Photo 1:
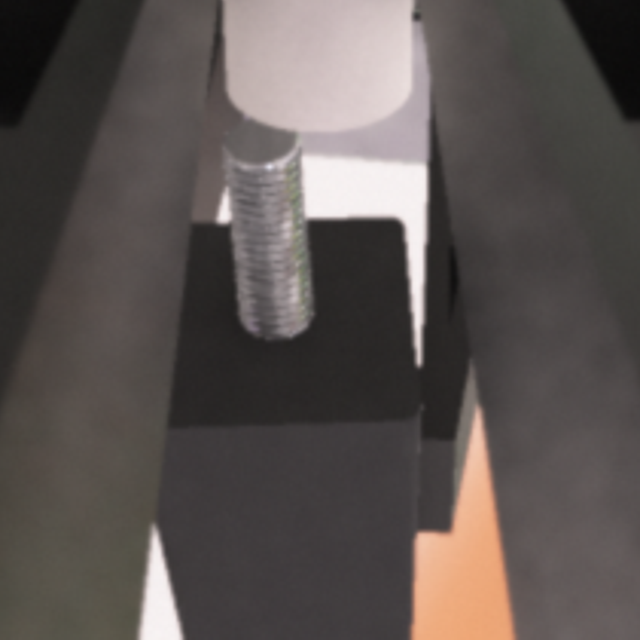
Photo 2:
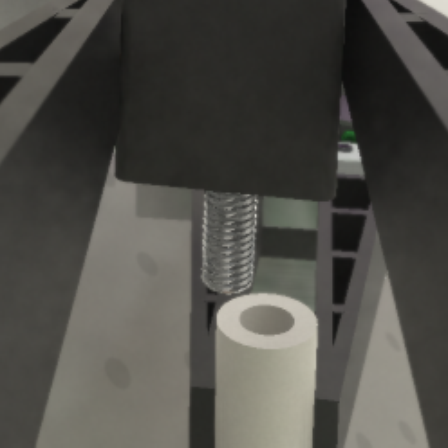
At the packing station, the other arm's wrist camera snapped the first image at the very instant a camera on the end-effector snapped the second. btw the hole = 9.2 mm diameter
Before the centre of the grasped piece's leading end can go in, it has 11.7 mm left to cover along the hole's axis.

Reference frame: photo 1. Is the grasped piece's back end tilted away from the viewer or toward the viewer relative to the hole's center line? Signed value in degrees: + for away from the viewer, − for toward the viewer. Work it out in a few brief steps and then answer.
Tip at (261, 140)
50 mm back along its center line: (291, 476)
If it were straight, that would be at (273, 519)
The difference has a component of 39.8 px away from the viewer
At about 6.74 px/mm, that's 39.8 / 6.74 = 5.9 mm
Its back end leans asin(5.9 / 50) = 7° that way, so its tip points toward the viewer
Final answer: 7
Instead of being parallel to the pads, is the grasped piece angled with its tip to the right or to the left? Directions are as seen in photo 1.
Left
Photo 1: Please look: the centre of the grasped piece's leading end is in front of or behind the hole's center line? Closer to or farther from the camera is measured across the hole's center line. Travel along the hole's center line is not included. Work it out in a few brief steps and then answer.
Tip at (261, 140), hole at (318, 82)
Gap along the axis ≈ 11.7 mm
Pushed straight in, it lands at (257, 35)
Its miss has a component of 47.7 px away from the viewer
Scale that way ≈ 5.35 px/mm
Offset = 47.7 / 5.35 = 8.9 mm
Final answer: Behind
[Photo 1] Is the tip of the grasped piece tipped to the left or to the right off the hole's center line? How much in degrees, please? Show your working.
Tip at (261, 140)
50 mm back along its center line: (291, 476)
If it were straight, that would be at (273, 519)
The difference has a component of 18.2 px to the right
At about 8.73 px/mm, that's 18.2 / 8.73 = 2.1 mm
Its back end leans asin(2.1 / 50) = 2° that way, so its tip points to the left
Final answer: 2° left
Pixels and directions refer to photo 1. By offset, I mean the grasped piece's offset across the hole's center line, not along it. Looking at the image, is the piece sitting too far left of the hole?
Yes
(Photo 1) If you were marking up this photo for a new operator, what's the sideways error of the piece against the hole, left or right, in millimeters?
Left, 5.6 mm
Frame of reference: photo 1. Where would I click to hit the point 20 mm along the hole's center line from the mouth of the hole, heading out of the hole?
(321, 264)
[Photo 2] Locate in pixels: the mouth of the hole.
(266, 319)
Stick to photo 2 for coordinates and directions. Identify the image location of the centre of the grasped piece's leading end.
(227, 279)
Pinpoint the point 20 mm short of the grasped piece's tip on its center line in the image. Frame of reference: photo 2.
(232, 164)
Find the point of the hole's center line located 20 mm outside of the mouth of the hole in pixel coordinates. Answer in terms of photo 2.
(269, 207)
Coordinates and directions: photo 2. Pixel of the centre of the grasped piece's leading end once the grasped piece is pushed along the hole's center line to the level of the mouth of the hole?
(225, 346)
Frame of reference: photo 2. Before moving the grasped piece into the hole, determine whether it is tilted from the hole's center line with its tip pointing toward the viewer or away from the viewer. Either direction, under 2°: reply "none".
Away
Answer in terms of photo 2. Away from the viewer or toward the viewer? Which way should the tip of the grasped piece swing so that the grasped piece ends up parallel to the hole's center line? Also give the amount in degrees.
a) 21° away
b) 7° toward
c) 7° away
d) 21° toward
b
